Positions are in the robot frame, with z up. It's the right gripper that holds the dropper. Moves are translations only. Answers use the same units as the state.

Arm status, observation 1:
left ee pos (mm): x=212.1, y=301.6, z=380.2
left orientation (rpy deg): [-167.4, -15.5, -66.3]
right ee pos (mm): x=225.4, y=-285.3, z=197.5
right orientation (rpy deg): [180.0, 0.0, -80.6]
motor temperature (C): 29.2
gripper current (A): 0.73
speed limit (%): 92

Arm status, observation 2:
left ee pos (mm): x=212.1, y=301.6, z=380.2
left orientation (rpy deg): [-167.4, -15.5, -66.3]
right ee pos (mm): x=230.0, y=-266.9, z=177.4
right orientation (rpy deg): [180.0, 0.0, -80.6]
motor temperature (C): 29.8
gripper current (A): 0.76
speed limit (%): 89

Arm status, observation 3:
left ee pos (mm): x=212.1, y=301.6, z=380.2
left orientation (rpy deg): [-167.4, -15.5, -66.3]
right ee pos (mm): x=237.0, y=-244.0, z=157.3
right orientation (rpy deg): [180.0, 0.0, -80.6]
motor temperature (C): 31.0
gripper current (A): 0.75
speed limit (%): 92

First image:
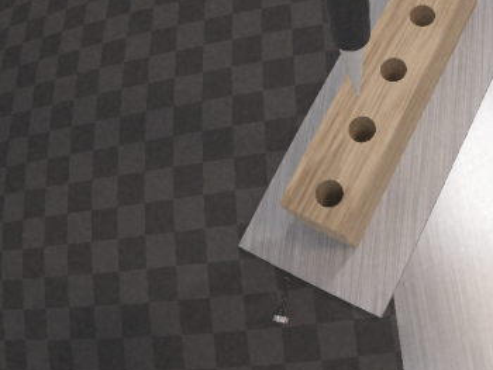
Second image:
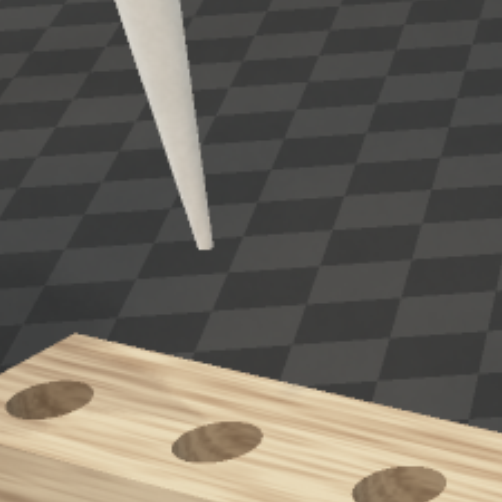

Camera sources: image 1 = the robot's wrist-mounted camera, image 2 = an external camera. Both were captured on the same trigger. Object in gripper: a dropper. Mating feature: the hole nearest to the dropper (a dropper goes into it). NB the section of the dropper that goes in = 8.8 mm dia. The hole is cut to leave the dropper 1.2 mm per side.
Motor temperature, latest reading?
31.0 C
